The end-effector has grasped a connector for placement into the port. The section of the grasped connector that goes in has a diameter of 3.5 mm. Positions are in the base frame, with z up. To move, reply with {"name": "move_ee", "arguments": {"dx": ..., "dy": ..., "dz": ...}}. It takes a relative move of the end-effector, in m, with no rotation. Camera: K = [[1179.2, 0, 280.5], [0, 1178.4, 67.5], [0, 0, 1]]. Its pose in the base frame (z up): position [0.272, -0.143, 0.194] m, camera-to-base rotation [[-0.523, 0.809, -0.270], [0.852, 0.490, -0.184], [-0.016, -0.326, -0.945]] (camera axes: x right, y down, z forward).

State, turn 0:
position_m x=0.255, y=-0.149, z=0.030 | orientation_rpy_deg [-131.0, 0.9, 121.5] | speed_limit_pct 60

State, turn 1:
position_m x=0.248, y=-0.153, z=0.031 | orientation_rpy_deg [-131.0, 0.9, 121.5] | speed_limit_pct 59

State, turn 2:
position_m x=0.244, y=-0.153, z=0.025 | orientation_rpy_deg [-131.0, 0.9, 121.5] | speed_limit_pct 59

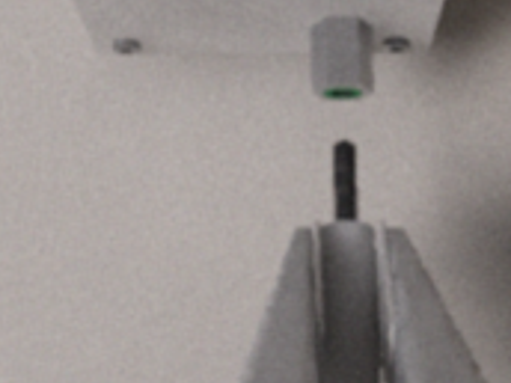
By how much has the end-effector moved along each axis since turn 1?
x=-0.004, y=0.000, z=-0.006
